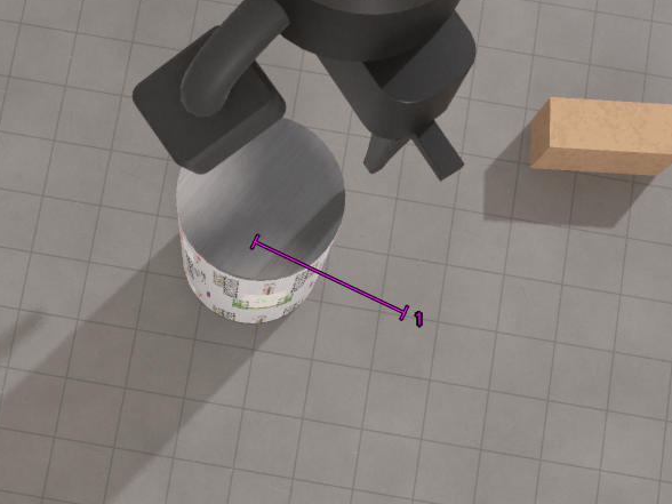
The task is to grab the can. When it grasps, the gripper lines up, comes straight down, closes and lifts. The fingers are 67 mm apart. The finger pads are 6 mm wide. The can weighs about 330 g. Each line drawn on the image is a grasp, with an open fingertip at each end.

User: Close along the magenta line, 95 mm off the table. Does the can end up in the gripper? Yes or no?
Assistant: No
